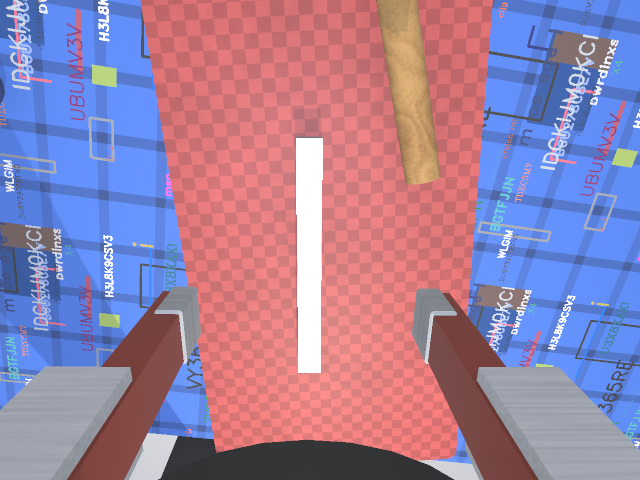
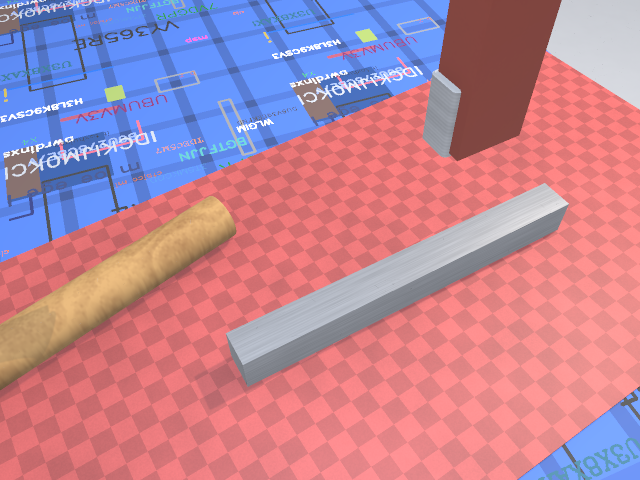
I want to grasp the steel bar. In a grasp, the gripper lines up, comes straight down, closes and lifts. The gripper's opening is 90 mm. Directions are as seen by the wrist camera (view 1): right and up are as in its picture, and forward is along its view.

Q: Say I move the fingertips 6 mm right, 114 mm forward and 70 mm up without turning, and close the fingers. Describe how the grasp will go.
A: The fingers miss it, and close on air.

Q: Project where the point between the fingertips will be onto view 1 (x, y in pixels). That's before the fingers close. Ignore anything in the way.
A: [321, 184]

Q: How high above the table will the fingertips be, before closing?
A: 25 mm

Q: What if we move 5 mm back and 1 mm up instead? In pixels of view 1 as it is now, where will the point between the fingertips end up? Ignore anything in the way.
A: [307, 310]

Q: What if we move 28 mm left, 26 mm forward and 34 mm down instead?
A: [251, 371]
